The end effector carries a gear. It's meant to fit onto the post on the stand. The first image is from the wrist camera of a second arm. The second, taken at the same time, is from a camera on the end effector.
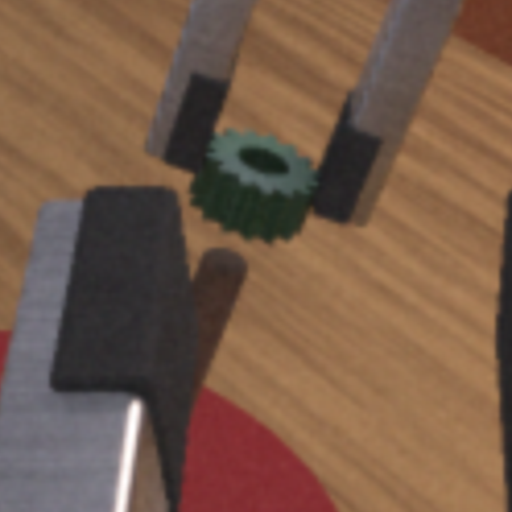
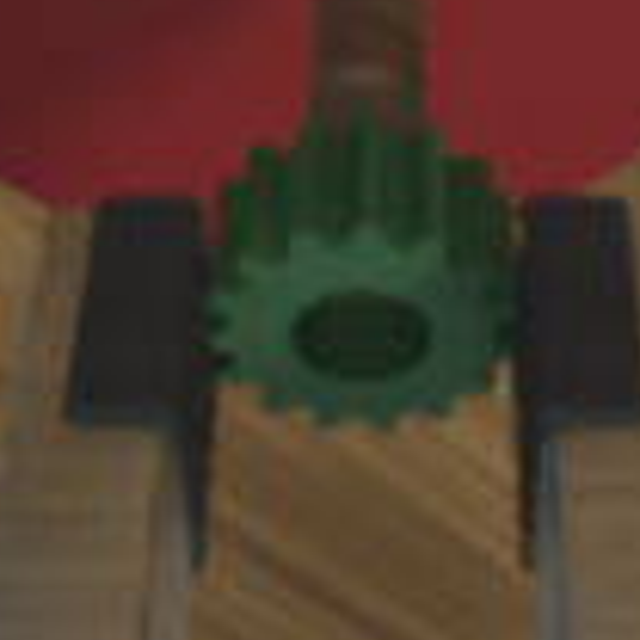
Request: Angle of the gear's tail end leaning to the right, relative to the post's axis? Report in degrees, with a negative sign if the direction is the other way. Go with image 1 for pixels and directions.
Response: 0

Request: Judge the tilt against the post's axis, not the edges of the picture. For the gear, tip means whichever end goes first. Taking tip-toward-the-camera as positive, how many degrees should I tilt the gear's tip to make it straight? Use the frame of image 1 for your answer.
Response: 6 degrees

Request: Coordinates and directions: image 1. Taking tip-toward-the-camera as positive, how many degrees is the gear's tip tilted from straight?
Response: -6 degrees

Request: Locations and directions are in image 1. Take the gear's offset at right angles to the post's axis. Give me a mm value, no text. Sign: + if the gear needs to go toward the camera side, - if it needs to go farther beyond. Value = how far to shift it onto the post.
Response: -1.5
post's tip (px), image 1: (227, 256)
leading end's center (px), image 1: (245, 209)
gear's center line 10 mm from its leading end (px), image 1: (260, 170)
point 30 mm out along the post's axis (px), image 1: (273, 136)
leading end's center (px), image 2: (363, 224)
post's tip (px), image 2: (366, 119)
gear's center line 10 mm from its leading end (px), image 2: (361, 314)
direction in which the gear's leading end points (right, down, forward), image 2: [0.00, -0.74, 0.67]
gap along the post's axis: 12.7 mm
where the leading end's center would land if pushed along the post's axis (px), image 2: (364, 133)
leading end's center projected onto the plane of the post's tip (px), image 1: (226, 259)
